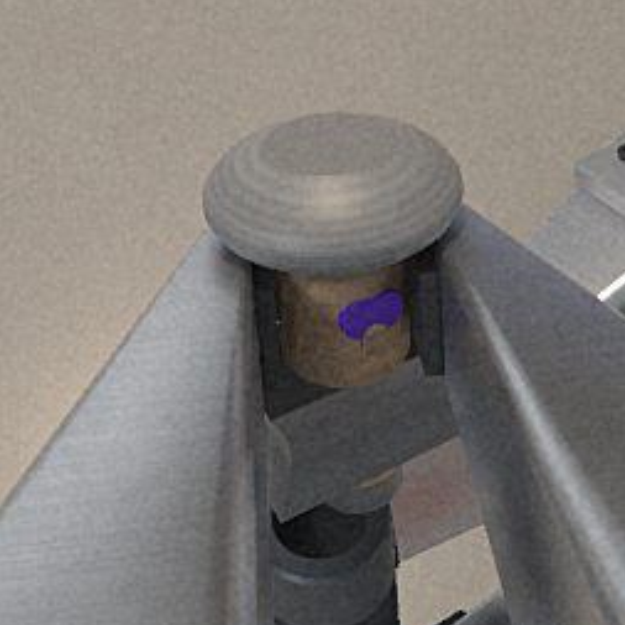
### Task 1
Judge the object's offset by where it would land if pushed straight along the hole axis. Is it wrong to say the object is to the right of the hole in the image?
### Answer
No
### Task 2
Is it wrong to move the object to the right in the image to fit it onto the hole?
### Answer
Yes
